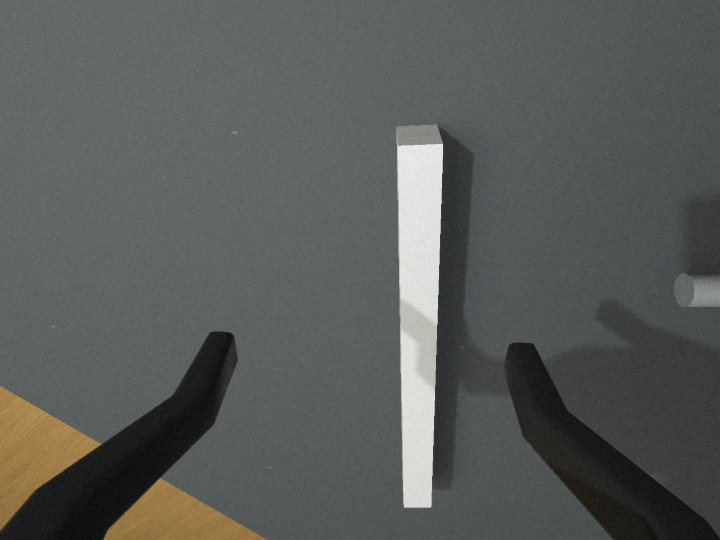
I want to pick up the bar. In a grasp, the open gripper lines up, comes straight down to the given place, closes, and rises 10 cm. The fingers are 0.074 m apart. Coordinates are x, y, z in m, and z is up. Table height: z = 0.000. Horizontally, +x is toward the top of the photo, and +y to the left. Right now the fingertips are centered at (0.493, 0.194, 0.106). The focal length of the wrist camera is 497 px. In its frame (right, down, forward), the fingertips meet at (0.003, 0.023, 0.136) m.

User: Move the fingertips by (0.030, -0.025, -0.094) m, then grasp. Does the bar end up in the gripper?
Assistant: Yes.
